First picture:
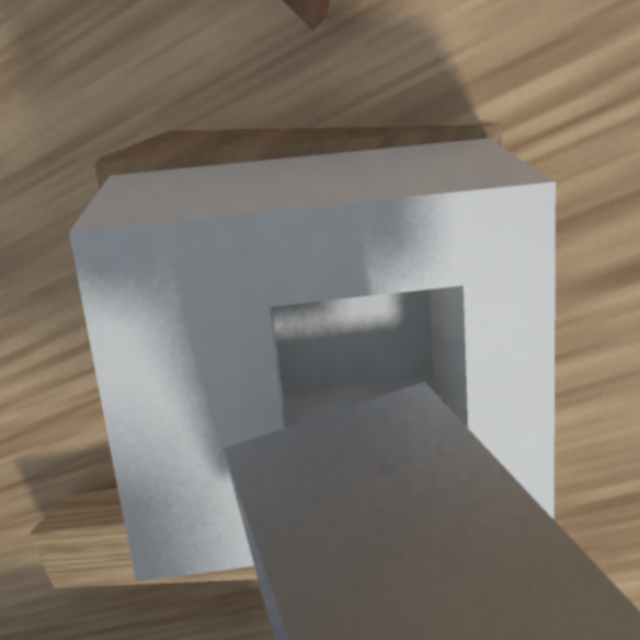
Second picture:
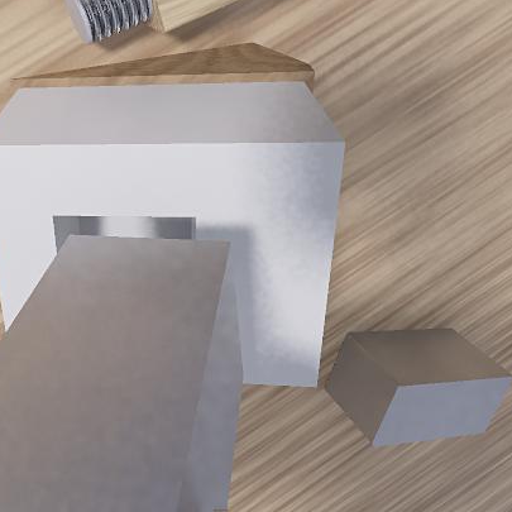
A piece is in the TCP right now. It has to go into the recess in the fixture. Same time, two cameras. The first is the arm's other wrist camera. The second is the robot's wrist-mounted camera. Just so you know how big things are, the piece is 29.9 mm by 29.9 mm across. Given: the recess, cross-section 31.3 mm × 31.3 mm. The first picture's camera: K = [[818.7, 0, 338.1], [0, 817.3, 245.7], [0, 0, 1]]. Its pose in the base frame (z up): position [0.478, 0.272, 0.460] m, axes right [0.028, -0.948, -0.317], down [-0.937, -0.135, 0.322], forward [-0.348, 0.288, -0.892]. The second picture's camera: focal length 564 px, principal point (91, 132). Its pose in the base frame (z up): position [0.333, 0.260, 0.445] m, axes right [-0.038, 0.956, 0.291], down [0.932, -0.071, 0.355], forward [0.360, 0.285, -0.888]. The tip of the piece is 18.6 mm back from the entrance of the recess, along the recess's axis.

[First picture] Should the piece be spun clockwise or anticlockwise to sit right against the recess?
clockwise

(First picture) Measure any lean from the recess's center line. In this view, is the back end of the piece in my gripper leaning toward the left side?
No

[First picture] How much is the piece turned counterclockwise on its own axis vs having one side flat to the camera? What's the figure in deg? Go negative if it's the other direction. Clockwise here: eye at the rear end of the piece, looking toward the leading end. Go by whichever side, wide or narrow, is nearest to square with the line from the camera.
-14

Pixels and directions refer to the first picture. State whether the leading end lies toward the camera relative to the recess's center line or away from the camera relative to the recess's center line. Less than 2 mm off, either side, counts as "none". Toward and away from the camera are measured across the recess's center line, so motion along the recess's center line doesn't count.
away

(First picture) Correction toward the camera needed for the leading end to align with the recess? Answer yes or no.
yes

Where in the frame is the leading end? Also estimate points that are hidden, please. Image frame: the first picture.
(343, 498)

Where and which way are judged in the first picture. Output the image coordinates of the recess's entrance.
(373, 383)

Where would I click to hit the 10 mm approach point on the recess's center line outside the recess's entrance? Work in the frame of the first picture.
(383, 413)

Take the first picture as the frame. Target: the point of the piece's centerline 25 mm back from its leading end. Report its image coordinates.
(408, 615)

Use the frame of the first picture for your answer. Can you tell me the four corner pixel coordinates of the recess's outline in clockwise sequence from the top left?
(269, 307), (463, 285), (469, 453), (288, 476)

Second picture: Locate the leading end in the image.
(157, 301)

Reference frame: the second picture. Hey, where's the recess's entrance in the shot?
(126, 275)

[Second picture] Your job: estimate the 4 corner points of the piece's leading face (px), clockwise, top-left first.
(77, 236), (226, 242), (238, 367), (100, 350)

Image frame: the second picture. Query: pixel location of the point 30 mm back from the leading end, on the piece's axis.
(111, 436)

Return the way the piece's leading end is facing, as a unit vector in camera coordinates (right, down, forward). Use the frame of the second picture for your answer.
[0.33, -0.39, 0.86]

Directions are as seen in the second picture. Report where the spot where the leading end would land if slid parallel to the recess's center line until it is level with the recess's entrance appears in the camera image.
(159, 245)

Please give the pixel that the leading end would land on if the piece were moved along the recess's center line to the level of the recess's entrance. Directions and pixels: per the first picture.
(331, 432)

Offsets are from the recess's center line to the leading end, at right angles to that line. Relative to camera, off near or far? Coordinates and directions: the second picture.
Near

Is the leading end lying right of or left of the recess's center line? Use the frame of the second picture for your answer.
right

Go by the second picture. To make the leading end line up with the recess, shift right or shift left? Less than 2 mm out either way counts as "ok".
left

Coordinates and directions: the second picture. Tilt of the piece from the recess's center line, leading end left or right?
right
